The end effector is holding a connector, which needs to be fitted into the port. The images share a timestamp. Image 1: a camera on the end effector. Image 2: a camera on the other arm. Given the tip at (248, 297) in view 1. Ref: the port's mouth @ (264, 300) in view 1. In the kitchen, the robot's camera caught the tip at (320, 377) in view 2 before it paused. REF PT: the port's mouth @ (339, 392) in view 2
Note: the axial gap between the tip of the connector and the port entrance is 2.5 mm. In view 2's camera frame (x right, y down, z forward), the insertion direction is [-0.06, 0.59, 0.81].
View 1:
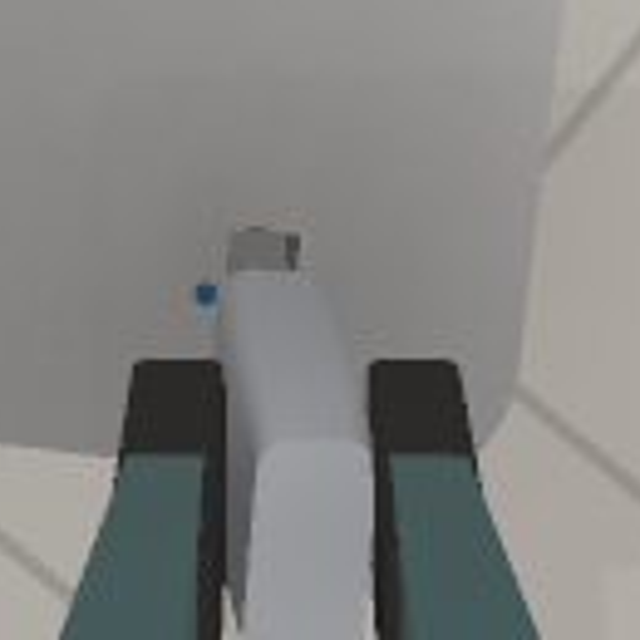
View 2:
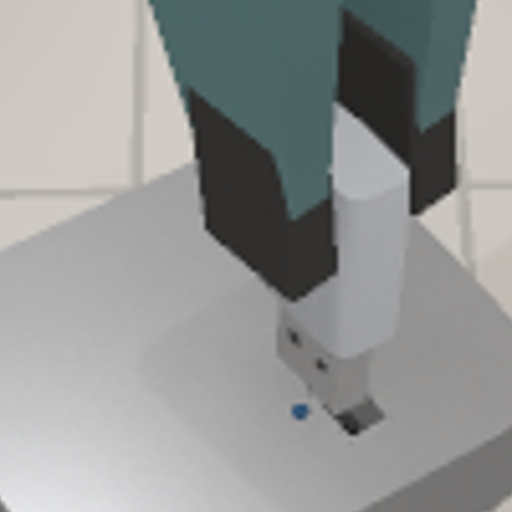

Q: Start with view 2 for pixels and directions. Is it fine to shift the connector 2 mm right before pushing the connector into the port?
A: No. Swing the connector's rear end 4° left and 3° to the near side, pivoting on its tip. Turn it 2° clockwise, as seen from its rear end. Then make that move, and push it straight in.
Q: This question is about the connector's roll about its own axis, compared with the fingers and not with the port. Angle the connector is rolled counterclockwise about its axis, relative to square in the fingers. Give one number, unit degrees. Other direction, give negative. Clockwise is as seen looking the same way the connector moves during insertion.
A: -6
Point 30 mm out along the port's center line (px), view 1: (278, 503)
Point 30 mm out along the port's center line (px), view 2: (336, 215)
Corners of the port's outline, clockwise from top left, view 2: (290, 367), (327, 349), (387, 418), (351, 437)
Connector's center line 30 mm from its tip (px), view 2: (337, 187)
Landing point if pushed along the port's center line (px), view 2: (320, 391)
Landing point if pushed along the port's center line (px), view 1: (248, 283)
